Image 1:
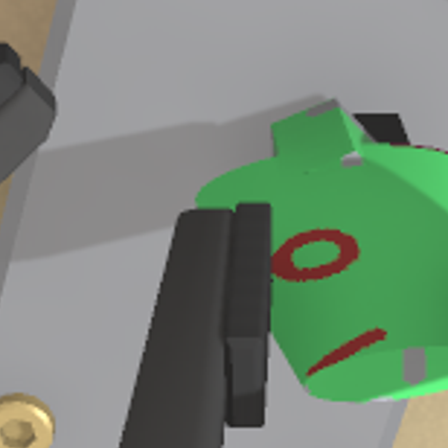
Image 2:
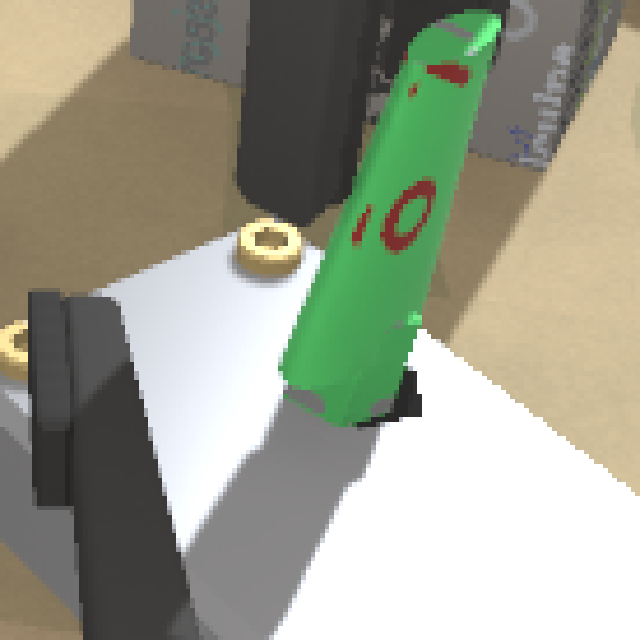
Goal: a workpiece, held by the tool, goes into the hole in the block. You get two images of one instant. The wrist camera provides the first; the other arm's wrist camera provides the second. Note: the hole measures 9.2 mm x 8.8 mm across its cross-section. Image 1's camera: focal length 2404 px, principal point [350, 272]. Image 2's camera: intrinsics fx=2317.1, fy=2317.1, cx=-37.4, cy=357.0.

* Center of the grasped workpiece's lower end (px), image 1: [318, 147]
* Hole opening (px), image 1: [362, 160]
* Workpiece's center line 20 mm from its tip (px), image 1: [366, 283]
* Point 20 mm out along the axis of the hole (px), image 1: [365, 281]
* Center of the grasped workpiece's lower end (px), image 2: [332, 395]
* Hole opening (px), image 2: [370, 390]
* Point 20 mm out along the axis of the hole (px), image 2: [407, 183]
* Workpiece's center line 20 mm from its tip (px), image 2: [407, 176]
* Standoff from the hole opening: 1 mm
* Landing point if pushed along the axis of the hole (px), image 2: [331, 404]
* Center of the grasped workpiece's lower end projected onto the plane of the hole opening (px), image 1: [318, 142]
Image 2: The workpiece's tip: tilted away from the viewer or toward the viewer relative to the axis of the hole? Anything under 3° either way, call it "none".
Toward
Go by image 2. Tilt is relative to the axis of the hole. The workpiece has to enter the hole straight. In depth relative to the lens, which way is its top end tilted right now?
Away from the lens
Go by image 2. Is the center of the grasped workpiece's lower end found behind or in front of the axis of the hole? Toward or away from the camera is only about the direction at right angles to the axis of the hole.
In front
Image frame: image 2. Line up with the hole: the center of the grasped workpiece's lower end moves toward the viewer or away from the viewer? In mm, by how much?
2 mm away
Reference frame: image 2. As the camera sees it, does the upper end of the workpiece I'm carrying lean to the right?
Yes
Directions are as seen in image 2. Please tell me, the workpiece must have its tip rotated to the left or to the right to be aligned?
To the right.
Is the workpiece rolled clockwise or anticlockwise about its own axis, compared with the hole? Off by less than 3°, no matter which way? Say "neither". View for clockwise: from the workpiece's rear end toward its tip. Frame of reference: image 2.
Anticlockwise
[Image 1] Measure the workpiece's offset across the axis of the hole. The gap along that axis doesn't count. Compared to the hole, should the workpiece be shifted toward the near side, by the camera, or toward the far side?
Toward the far side, 2 mm.
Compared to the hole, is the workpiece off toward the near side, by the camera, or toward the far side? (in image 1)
Toward the near side, 2 mm.
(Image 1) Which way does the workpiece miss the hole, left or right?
left
